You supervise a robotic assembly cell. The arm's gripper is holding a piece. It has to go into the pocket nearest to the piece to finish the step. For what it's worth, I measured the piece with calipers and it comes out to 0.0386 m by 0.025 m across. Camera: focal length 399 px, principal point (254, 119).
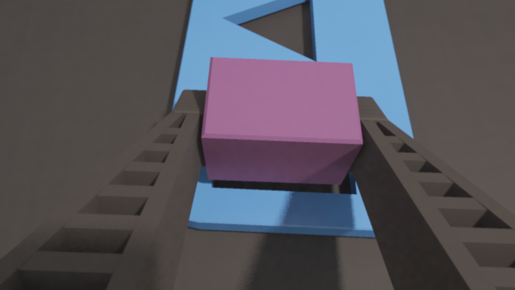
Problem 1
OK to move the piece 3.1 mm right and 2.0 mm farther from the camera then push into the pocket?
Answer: No. Swing the piece's back end 2 degrees farther from the camera, pivoting on its leading end. Then make that move, and push it straight in.

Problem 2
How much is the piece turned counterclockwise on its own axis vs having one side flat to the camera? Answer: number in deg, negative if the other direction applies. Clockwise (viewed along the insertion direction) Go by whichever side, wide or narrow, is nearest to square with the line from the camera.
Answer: 8

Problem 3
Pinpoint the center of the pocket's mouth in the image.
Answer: (283, 147)

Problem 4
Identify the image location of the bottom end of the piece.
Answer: (274, 145)

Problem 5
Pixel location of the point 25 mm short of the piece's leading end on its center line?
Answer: (281, 99)

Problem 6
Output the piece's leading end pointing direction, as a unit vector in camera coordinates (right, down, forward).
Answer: [-0.03, 0.53, 0.85]

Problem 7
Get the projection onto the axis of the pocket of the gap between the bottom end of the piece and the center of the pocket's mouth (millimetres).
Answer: 3.7 mm

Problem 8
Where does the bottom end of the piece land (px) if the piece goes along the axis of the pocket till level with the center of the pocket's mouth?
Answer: (273, 151)
